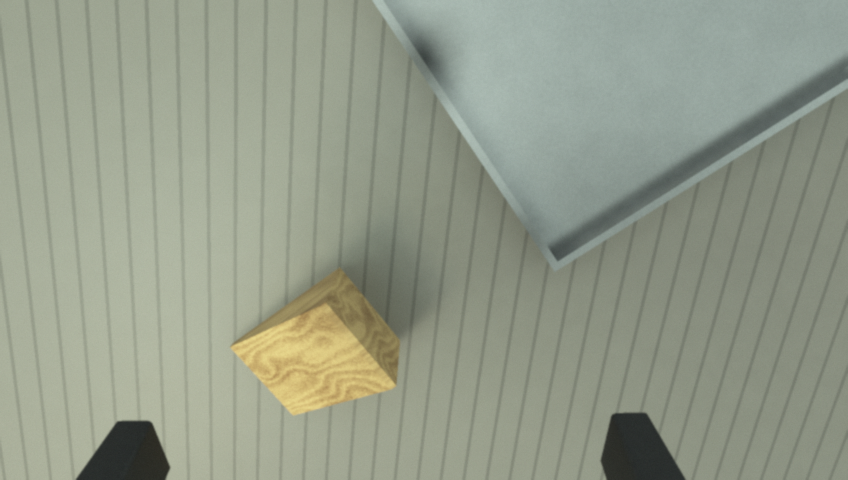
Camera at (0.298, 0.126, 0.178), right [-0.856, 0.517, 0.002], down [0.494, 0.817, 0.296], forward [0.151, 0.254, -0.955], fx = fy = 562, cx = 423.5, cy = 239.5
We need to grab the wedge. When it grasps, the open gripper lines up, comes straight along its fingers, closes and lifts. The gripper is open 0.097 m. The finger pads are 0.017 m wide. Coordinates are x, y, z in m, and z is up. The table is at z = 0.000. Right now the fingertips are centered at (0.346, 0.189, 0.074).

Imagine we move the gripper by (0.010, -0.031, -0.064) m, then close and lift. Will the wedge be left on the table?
Yes

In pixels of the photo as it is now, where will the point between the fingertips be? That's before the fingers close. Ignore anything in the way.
(317, 254)

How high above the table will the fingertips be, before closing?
0.010 m
